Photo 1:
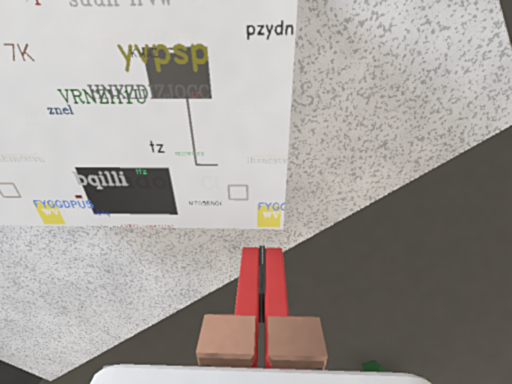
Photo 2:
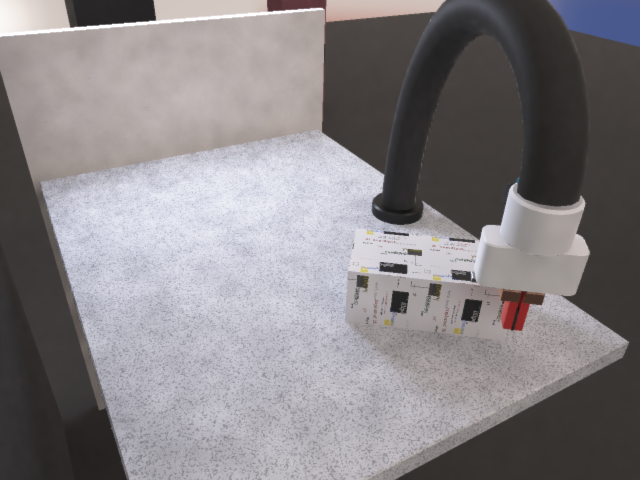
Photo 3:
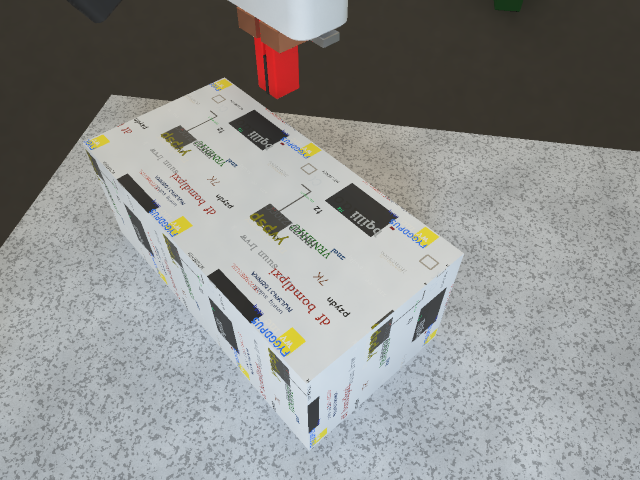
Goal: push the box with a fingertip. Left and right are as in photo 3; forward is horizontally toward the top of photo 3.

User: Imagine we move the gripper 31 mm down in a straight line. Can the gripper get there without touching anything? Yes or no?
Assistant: Yes
